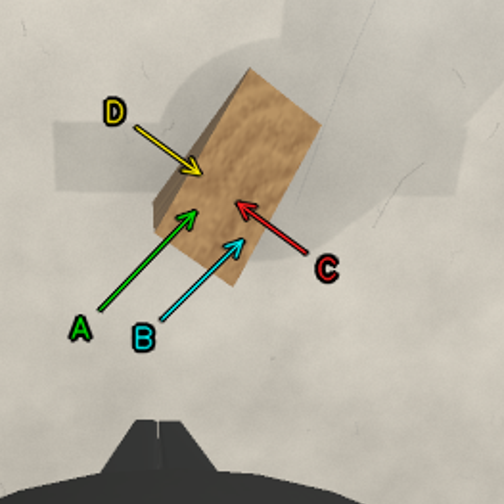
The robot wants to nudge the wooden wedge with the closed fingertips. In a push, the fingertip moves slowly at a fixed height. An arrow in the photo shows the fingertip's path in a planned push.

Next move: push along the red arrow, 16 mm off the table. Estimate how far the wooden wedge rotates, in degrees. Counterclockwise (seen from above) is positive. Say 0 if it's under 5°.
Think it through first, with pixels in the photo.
The push goes from [305, 252] to [238, 203].
In the photo, it goes mostly left.
The center of mass is at [224, 191].
The push's line passes through the center of mass.
Pushing left, through the center of mass, slides it with almost no turn.
Answer: 0
